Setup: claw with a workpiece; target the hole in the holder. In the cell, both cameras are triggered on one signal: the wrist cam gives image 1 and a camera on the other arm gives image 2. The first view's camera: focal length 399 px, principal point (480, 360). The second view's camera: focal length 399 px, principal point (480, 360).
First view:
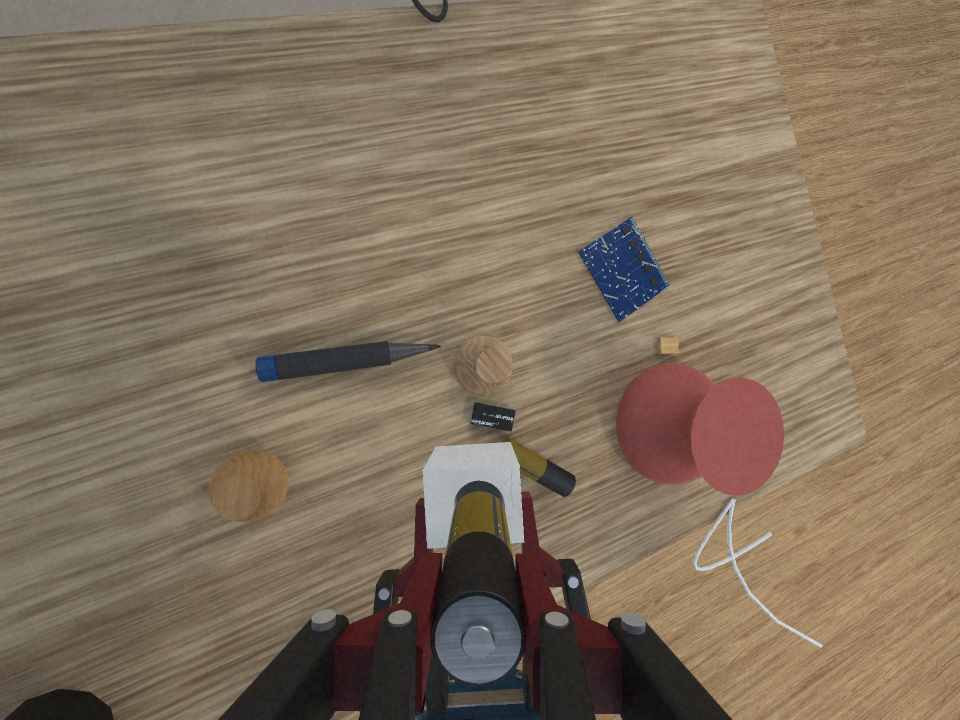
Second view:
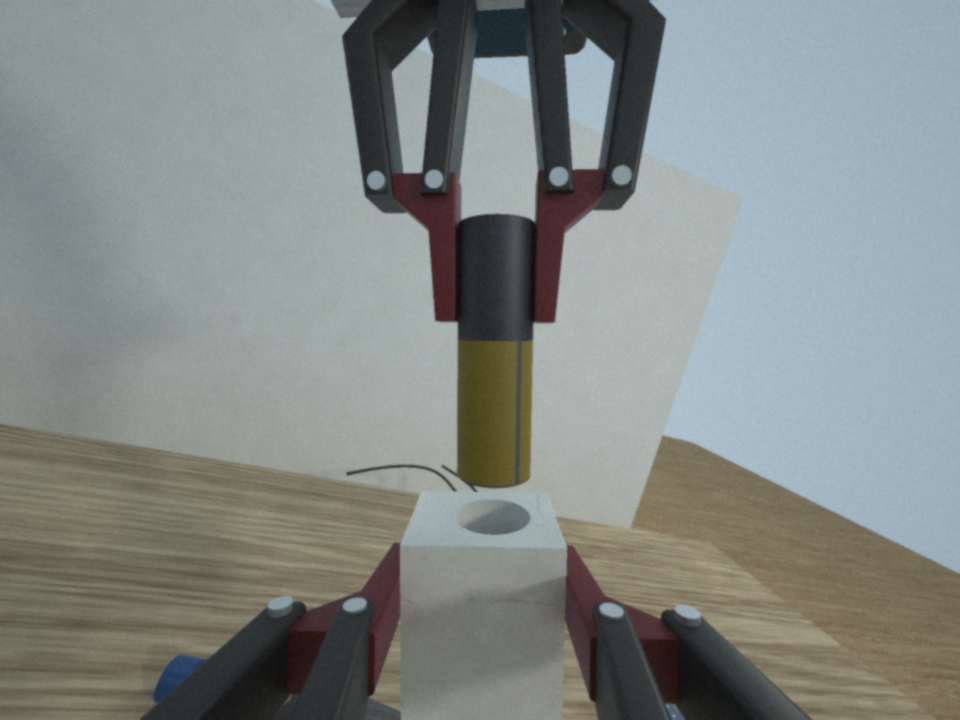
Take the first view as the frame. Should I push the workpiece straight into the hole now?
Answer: Yes. It's lined up and straight, so slide it straight in.
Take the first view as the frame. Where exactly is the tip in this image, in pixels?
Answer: (479, 517)
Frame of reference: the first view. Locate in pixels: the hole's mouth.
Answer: (479, 506)
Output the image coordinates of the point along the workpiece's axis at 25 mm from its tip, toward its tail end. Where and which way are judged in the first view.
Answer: (479, 546)
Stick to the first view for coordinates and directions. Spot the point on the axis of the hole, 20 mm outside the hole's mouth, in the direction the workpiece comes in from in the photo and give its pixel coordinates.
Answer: (479, 525)
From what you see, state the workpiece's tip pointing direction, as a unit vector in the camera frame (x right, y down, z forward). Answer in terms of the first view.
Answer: [0.00, 0.01, 1.00]
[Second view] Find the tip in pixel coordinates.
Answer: (493, 474)
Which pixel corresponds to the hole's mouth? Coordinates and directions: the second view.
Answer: (492, 515)
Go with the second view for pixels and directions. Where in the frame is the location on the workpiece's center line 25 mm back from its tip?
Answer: (494, 387)
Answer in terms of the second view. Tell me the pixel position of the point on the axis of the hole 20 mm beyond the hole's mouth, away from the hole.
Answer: (493, 447)
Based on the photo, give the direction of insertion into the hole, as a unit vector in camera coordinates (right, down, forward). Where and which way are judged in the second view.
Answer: [-0.01, 1.00, 0.08]
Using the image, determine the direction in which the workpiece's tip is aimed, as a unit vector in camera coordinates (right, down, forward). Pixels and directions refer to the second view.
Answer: [-0.01, 1.00, 0.08]
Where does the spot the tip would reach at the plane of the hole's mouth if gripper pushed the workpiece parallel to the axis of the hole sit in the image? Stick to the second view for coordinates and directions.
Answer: (492, 515)
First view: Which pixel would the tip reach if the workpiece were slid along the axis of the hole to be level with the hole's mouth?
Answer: (479, 506)
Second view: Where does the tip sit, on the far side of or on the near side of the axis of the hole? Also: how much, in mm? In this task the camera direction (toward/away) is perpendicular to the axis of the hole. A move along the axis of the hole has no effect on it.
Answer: 0.0 mm
